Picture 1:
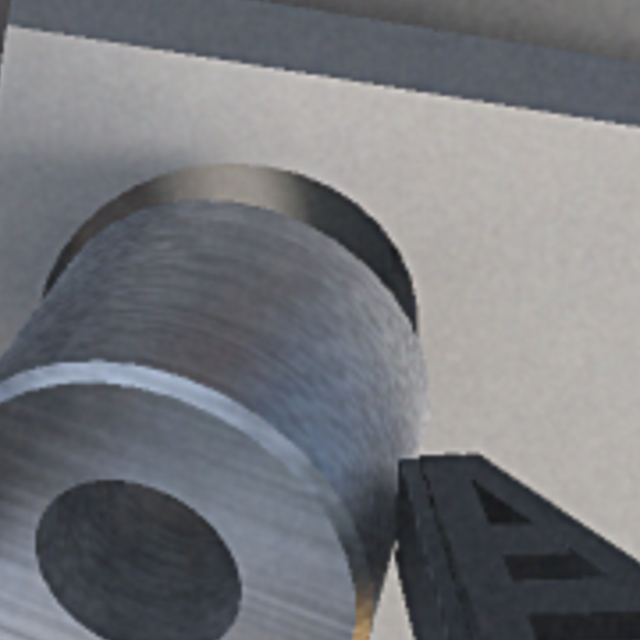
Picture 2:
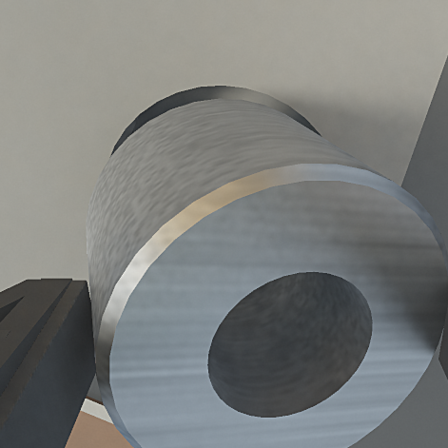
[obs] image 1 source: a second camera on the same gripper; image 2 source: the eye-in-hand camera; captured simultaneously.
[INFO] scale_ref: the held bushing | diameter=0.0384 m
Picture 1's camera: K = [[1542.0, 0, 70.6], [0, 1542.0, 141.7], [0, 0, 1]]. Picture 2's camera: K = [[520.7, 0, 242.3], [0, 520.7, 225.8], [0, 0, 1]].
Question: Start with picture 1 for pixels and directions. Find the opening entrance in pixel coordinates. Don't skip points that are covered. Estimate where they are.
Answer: (226, 334)
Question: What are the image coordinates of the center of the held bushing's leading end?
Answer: (231, 375)
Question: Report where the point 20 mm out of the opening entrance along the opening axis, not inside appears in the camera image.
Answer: (241, 451)
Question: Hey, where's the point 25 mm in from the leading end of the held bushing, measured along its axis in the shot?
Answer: (153, 535)
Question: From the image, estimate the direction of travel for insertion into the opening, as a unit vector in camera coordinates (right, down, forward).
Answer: [0.03, -0.42, 0.91]
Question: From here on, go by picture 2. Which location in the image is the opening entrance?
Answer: (222, 206)
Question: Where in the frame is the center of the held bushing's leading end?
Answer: (219, 227)
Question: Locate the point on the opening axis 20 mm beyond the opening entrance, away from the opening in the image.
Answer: (211, 269)
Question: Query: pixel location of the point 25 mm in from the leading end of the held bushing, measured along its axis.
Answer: (277, 323)
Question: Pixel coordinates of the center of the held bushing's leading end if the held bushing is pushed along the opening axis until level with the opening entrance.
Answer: (222, 207)
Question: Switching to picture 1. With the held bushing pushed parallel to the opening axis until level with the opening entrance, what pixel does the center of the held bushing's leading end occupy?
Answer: (225, 333)
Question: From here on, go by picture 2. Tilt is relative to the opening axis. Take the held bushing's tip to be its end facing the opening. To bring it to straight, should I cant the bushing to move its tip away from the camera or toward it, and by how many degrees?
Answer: Tip toward the camera, 4°
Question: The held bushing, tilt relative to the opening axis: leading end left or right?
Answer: left
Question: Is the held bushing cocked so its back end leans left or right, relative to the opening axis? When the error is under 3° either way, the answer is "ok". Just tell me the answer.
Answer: right
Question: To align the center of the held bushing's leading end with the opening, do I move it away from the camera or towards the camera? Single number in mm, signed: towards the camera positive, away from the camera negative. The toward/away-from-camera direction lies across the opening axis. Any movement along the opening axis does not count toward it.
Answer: 0.1
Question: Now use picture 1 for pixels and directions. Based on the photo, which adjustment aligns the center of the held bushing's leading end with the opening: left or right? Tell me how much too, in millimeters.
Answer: right, 0.1 mm
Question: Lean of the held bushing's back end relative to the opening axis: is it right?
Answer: no
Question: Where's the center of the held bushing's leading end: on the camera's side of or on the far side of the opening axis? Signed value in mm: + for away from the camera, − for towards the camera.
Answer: -0.1
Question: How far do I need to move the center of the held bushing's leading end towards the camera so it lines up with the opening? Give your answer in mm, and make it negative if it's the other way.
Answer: -0.1
